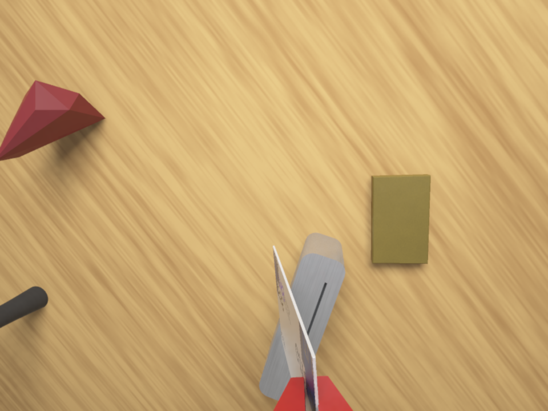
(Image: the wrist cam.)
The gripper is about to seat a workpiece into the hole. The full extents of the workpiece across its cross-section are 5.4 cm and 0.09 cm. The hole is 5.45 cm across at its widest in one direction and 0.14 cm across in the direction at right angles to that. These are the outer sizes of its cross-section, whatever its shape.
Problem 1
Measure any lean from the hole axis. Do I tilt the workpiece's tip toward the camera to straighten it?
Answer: No.
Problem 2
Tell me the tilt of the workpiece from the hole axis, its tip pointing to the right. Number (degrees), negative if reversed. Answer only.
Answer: -16.3
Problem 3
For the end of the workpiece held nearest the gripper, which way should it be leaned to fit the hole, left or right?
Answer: left
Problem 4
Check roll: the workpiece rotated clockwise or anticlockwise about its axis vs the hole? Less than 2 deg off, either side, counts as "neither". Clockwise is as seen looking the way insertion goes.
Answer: anticlockwise
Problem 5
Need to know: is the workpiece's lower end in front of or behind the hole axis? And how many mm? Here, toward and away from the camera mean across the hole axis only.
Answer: 19 mm in front
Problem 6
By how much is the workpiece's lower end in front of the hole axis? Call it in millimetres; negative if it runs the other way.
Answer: 19
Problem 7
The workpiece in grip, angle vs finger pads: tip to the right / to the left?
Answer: left
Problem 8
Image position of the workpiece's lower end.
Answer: [278, 294]
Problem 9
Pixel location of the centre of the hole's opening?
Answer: [310, 326]
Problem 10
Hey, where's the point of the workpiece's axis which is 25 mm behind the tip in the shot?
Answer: [285, 320]
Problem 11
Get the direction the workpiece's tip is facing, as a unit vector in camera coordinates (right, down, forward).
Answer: [-0.13, -0.25, 0.96]
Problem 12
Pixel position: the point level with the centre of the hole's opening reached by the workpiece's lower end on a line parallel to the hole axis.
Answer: [280, 287]
